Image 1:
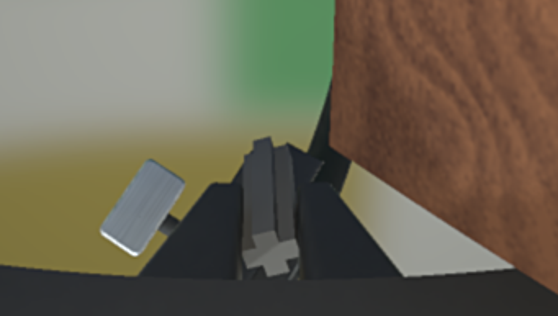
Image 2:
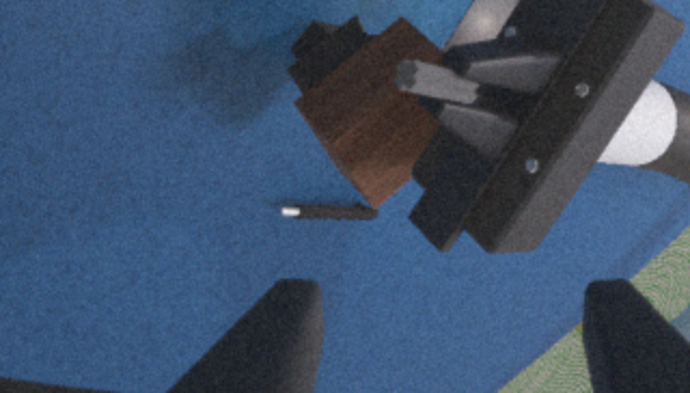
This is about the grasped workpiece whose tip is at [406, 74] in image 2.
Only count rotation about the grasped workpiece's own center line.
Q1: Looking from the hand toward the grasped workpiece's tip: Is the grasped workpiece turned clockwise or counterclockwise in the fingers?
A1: Counterclockwise
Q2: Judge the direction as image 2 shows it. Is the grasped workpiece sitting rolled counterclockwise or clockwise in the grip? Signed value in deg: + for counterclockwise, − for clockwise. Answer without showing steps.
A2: -16
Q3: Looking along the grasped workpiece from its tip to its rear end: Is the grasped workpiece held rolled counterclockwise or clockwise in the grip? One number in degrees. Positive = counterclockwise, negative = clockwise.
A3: -16
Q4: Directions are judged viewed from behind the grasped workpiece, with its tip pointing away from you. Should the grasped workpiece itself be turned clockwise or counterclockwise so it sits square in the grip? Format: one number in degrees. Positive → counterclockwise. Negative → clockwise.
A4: -16
